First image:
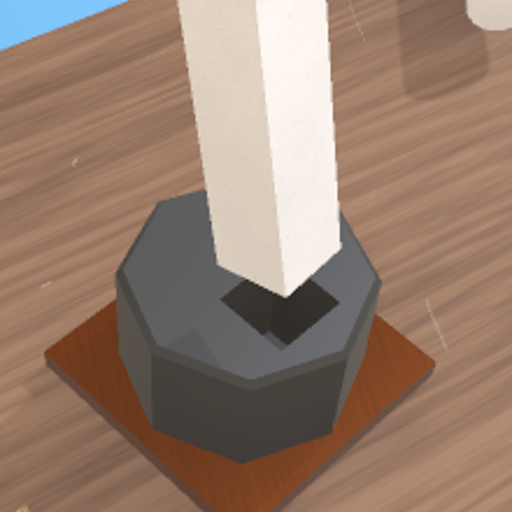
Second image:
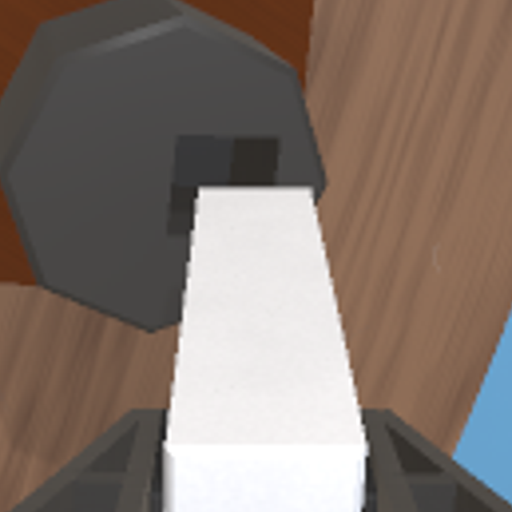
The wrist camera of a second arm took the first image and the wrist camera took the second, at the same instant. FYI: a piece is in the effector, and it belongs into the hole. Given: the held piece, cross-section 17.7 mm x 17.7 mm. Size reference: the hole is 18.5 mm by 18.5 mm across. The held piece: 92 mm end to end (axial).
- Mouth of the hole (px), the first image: (280, 301)
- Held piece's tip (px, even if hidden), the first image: (279, 259)
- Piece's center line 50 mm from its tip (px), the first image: (256, 39)
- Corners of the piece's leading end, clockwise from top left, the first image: (223, 267), (273, 224), (335, 252), (285, 297)
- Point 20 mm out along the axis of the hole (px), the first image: (287, 242)
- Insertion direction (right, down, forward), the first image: [-0.06, 0.53, 0.84]
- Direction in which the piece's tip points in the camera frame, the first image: [0.10, 0.69, 0.72]
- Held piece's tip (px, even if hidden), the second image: (253, 239)
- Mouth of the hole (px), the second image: (223, 187)
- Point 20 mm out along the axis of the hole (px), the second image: (253, 225)
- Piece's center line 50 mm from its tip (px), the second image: (257, 359)
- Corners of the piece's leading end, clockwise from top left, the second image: (203, 191), (305, 191), (301, 286), (201, 285)
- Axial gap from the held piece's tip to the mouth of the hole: 18.0 mm
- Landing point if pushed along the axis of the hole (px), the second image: (226, 204)
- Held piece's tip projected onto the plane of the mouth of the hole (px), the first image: (272, 311)
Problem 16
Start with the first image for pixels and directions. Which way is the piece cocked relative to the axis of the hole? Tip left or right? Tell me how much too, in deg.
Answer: Right, 10°
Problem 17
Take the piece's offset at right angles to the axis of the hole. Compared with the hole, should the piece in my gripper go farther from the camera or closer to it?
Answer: It should go farther from the camera.
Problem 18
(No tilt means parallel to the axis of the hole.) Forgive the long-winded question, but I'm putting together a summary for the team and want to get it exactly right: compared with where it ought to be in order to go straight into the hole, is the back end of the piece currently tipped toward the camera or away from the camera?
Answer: Away
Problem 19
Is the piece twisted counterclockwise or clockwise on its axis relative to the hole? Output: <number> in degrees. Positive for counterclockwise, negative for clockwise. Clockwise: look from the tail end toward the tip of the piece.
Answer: 5
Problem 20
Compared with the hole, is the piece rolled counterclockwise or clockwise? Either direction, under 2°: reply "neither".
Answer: Counterclockwise
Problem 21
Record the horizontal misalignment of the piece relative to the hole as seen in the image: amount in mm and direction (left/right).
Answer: 1.2 mm left
